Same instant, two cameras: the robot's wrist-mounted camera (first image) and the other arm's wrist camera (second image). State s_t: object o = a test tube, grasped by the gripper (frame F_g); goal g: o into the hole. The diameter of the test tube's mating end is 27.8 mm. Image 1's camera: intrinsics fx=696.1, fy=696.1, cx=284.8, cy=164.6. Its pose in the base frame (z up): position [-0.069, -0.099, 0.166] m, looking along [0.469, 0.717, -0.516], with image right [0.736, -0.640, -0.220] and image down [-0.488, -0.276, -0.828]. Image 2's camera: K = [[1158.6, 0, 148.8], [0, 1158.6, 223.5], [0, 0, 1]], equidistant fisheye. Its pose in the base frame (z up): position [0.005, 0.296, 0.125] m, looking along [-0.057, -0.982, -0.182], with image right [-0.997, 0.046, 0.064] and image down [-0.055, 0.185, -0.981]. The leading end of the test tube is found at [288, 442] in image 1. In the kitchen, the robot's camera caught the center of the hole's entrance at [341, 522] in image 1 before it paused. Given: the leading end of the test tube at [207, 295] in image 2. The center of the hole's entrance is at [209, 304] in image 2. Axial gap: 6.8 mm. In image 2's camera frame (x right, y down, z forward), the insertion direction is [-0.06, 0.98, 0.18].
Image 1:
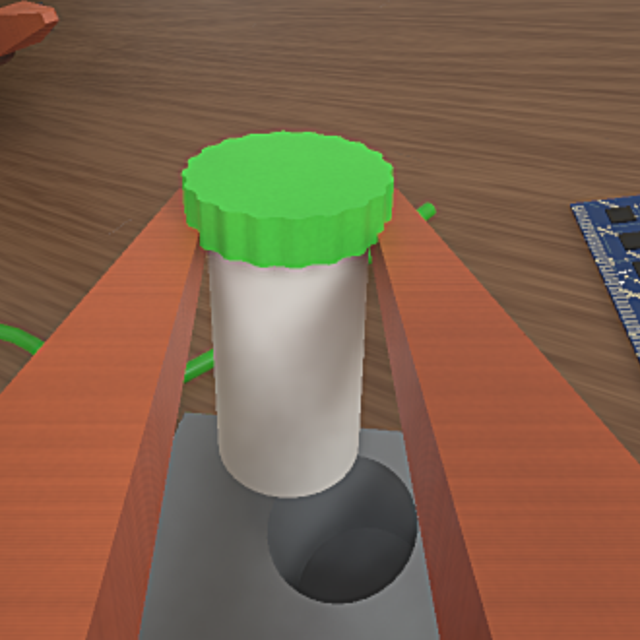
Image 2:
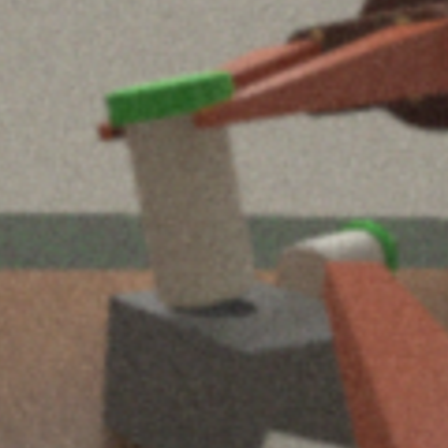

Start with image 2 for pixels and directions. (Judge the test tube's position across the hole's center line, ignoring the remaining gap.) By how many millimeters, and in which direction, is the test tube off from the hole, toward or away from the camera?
16.1 mm toward the camera
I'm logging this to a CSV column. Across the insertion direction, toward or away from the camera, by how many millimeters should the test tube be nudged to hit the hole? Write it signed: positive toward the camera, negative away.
-16.1
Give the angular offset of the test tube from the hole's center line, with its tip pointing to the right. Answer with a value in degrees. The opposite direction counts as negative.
15
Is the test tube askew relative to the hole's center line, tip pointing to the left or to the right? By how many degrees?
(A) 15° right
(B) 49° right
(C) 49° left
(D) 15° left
A
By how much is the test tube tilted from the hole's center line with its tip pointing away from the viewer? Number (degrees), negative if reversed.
0
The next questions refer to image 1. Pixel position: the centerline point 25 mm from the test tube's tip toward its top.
[288, 341]
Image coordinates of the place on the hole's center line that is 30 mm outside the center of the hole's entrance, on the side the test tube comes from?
[308, 420]
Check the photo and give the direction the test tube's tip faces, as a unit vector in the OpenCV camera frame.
[0.00, 0.91, 0.41]
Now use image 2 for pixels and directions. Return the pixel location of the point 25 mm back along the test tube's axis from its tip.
[191, 207]
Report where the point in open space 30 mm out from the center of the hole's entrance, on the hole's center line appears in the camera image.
[217, 203]
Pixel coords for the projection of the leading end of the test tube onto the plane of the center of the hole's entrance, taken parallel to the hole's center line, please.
[206, 318]
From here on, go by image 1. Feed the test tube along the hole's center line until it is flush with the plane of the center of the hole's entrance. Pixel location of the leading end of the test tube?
[295, 463]
